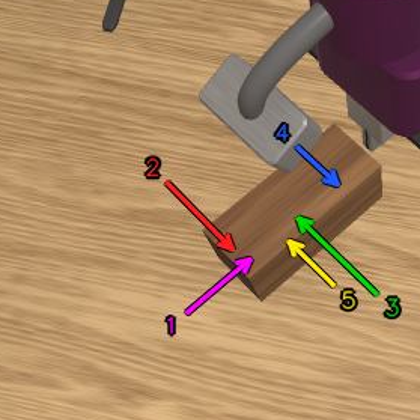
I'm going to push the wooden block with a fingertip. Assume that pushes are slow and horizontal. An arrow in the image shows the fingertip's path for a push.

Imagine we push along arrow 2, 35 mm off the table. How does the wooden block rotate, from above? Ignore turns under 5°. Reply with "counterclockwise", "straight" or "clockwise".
counterclockwise
